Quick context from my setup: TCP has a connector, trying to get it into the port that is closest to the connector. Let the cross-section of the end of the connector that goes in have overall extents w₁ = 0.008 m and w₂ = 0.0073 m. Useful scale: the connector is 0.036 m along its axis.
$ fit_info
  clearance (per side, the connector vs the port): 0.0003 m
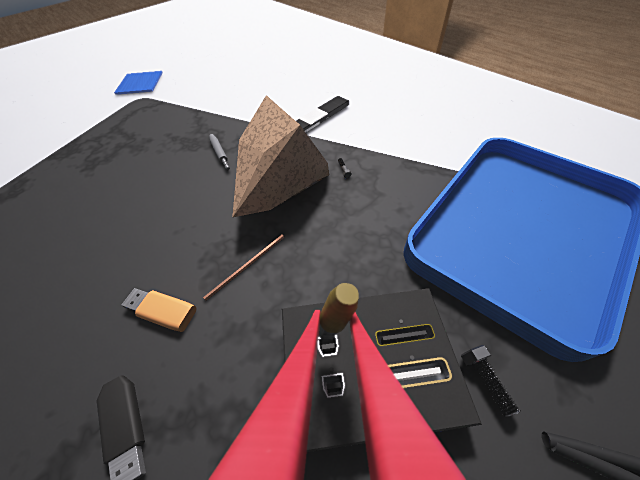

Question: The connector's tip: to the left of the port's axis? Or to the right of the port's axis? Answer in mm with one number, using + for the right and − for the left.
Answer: 0
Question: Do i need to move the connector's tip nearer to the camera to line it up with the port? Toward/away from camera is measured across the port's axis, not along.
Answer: yes
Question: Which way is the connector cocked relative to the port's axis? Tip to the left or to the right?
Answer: left
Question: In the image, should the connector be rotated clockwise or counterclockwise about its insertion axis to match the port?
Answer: counterclockwise
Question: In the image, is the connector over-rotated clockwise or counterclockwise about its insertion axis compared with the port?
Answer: clockwise
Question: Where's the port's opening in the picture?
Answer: (328, 345)
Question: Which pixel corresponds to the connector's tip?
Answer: (326, 330)
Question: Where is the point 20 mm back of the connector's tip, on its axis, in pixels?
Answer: (336, 312)
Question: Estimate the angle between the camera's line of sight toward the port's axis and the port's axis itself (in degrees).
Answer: 16
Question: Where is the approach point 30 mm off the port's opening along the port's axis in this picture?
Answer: (326, 324)
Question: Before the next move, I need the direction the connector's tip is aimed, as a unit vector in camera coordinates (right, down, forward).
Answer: [-0.18, 0.60, 0.78]
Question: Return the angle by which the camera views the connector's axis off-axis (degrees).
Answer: 23
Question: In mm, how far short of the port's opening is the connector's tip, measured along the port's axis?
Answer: 19 mm
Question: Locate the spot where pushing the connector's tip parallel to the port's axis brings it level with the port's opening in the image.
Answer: (327, 343)
